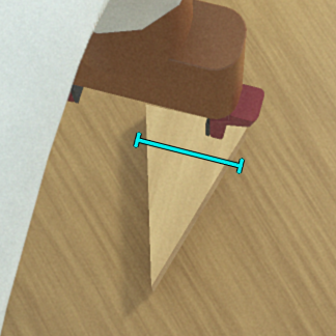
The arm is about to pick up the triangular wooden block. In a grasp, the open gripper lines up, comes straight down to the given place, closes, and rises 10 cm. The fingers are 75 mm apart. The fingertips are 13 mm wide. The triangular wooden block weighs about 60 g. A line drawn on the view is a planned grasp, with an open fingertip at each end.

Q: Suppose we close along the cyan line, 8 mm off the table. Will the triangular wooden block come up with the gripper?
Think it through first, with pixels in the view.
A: Open fingertips: (137, 139) and (240, 165)
Way in: clear.
The fingers overlap it by 15 mm from their tips.
Width at the pads: 61 mm
Once gripped, the pads press on it about 15° from head-on.
Weight: about 60 g
Center of mass: (182, 175), 18 mm horizontally from the middle of where it's gripped
The pads can hold that.
Answer: Yes
